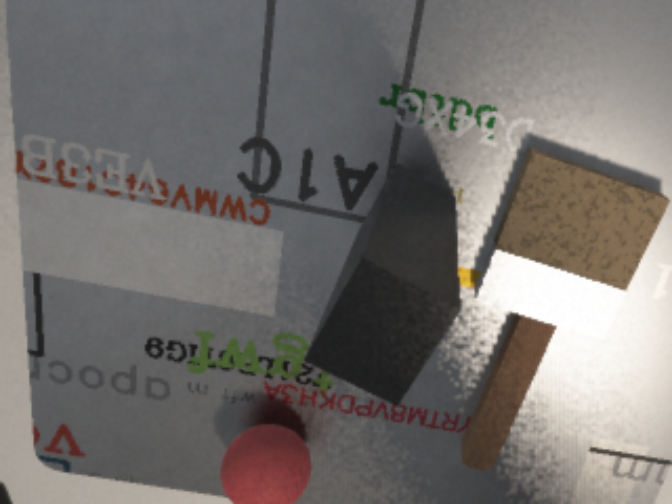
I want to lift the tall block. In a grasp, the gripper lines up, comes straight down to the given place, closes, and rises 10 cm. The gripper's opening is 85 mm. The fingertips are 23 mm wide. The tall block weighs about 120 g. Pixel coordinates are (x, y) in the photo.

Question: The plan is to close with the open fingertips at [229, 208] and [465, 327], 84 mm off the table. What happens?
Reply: It's held firmly, and lifts cleanly.
